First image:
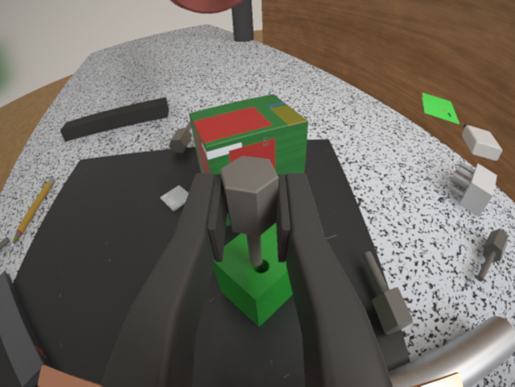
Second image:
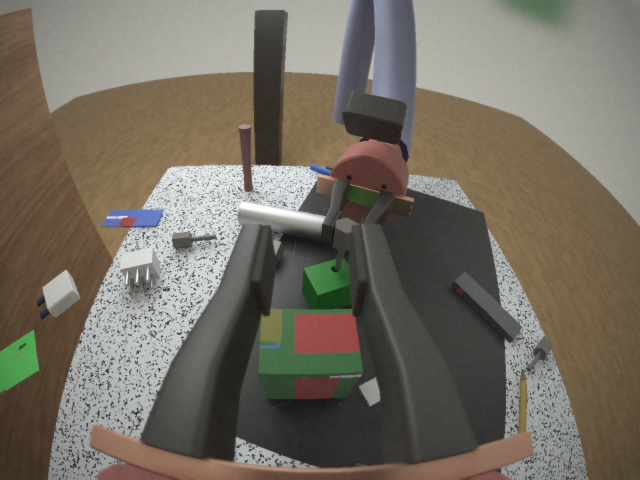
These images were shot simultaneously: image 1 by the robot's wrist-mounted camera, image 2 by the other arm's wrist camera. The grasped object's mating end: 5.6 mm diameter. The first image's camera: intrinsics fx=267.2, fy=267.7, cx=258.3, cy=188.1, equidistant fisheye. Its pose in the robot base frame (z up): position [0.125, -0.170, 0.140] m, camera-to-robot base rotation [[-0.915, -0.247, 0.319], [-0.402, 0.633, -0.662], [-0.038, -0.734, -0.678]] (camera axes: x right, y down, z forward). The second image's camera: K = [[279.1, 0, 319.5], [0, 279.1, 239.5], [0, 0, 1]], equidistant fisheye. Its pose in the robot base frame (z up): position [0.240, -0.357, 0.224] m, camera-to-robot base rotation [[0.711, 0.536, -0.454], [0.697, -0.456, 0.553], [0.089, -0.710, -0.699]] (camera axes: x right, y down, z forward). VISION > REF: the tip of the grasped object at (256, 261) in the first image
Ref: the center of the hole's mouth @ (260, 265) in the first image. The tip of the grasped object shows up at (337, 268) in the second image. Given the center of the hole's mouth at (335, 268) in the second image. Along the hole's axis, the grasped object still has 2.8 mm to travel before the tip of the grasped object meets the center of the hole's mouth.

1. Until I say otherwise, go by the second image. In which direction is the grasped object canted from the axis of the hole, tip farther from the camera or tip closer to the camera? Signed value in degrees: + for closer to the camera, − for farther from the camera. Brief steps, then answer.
If it were straight, the grasped object would be seen about 41° from end-on
It's seen about 41° from end-on
Its top leans 41 - 41 = 0°
Answer: 0

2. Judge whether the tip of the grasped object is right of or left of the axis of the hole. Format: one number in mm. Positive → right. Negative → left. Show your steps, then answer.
Tip at (337, 268), hole at (335, 268)
Gap along the axis ≈ 2.8 mm
Pushed straight in, it lands at (337, 270)
Its miss has a component of 2.2 px right
Scale that way ≈ 1.14 px/mm
Offset = 2.2 / 1.14 = 1.9 mm
Answer: 1.9
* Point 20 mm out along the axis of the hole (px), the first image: (259, 239)
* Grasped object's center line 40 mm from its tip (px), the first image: (250, 195)
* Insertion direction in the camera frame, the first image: [0.04, 0.73, 0.68]
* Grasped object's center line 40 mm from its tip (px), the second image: (344, 234)
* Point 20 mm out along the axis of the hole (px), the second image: (338, 253)
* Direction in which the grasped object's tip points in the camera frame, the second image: [-0.09, 0.71, 0.70]
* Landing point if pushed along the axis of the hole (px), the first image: (256, 264)

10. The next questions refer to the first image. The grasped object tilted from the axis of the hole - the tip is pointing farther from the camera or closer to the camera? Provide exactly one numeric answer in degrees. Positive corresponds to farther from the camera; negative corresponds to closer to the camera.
0
